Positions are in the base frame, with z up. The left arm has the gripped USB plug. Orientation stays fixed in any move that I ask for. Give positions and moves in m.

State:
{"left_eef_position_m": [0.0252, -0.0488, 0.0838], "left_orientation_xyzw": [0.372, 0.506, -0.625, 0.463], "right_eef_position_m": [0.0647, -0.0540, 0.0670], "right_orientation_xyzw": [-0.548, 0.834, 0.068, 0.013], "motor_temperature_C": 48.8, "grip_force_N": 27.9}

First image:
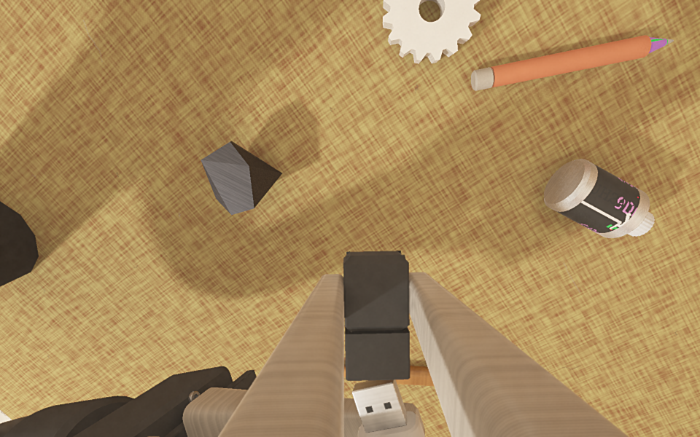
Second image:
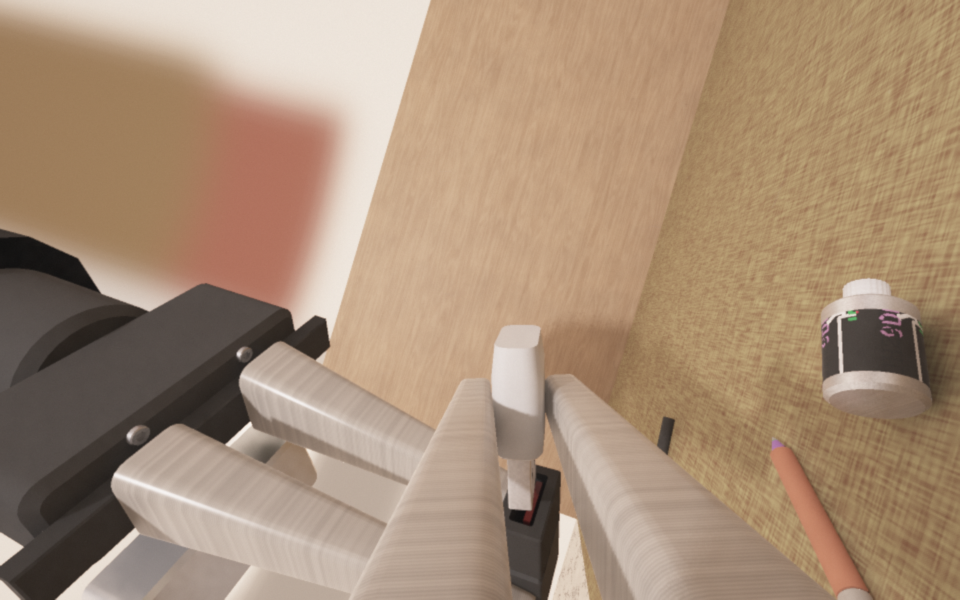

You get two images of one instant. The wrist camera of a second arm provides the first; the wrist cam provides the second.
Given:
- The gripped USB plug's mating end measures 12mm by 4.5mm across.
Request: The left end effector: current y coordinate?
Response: -0.0488

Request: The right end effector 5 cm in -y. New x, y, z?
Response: [0.0647, -0.1040, 0.0670]
